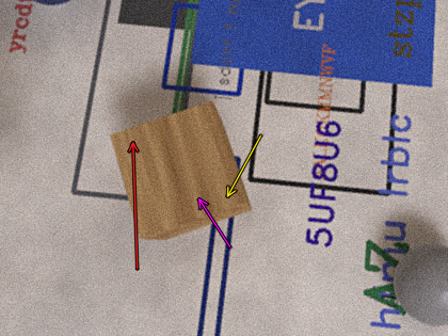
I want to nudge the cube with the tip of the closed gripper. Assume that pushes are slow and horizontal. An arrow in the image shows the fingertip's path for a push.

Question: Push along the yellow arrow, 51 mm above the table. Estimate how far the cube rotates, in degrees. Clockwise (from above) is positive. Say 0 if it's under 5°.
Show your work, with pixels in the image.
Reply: The push goes from (261, 135) to (227, 196).
In the image, it goes mostly down.
The center of mass is at (187, 175). Projected to the push's height, it's at (180, 170).
The push's line passes right of the center of mass.
Pushing down, right of the center of mass, turns it clockwise.
Answer: 22
